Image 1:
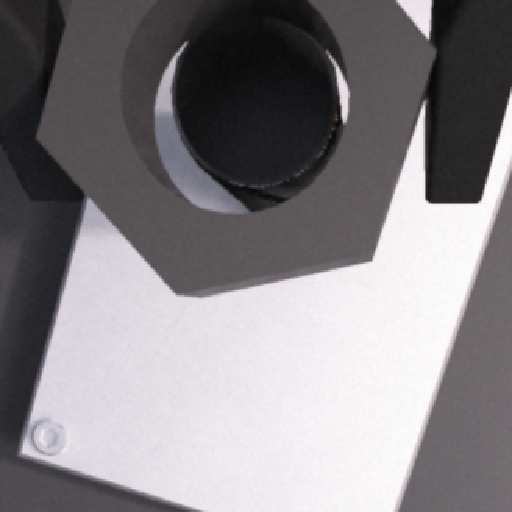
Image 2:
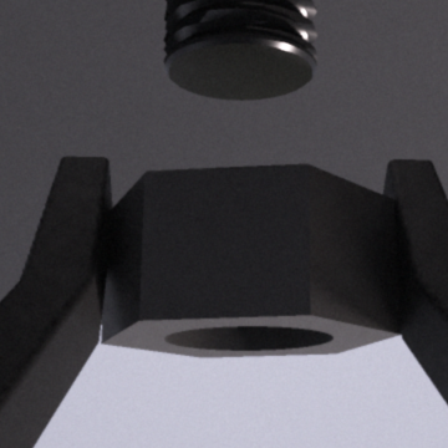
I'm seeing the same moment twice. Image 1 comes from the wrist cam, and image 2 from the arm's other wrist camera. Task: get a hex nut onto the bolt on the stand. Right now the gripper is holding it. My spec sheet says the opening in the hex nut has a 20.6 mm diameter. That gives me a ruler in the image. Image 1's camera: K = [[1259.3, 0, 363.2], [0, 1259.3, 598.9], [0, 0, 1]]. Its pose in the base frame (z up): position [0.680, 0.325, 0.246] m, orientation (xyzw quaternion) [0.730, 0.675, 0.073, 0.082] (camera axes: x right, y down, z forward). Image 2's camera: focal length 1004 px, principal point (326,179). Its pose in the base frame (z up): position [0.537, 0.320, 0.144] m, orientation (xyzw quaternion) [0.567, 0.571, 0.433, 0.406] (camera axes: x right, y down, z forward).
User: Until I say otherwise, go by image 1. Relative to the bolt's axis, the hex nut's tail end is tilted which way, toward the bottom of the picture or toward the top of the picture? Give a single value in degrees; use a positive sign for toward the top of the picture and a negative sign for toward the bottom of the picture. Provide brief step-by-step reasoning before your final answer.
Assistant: Leading end at (253,123)
10 mm back along its center line: (242,107)
If it were straight, that would be at (244,107)
The difference has a component of 0.0 px toward the top of the picture
At about 11.13 px/mm, that's 0.0 / 11.13 = 0.0 mm
Its tail end leans asin(0.0 / 10) = 0° that way
Final answer: 0
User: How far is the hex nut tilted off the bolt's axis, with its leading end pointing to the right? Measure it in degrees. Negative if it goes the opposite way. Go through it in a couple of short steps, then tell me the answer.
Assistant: Leading end at (253,123)
10 mm back along its center line: (242,107)
If it were straight, that would be at (244,107)
The difference has a component of 1.2 px to the left
At about 10.49 px/mm, that's 1.2 / 10.49 = 0.1 mm
Its tail end leans asin(0.1 / 10) = 1° that way, so its leading end points to the right
Final answer: 1
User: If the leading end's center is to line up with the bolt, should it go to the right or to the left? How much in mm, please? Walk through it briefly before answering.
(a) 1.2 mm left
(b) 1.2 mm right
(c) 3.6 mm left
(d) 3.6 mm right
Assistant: Leading end at (253,123), bolt at (254,98)
Gap along the axis ≈ 15.8 mm
Pushed straight on, it lands at (265,143)
Its miss has a component of 10.6 px to the right
Scale that way ≈ 8.7 px/mm
Offset = 10.6 / 8.7 = 1.2 mm
Final answer: a
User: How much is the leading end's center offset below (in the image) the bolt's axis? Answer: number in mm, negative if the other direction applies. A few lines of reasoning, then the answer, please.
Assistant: Leading end at (253,123), bolt at (254,98)
Gap along the axis ≈ 15.8 mm
Pushed straight on, it lands at (265,143)
Its miss has a component of 45.9 px toward the bottom of the picture
Scale that way ≈ 9.21 px/mm
Offset = 45.9 / 9.21 = 5.0 mm
Final answer: 5.0
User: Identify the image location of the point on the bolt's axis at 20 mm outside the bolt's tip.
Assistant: (236,63)
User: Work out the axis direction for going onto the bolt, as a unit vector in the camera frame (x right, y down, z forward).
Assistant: [0.00, -0.22, 0.98]
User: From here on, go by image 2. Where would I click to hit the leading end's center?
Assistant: (250,205)
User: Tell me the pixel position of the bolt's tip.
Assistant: (241,73)
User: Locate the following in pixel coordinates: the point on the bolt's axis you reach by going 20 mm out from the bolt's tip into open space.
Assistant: (241,227)
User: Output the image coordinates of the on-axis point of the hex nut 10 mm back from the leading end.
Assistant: (249,282)
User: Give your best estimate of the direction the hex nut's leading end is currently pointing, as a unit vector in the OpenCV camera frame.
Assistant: [-0.02, -0.95, 0.30]
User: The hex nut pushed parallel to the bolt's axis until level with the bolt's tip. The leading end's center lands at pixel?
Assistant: (249,89)
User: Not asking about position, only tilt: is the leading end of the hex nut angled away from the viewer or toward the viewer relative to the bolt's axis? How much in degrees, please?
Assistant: 0 degrees
